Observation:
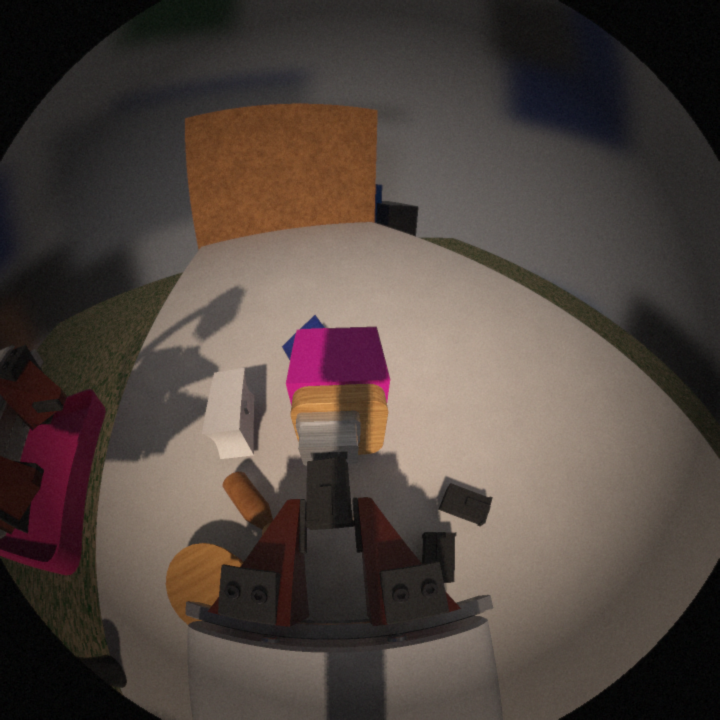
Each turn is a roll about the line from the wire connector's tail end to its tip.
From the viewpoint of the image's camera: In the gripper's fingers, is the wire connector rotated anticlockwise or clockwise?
anticlockwise
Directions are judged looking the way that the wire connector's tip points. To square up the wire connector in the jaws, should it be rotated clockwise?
yes
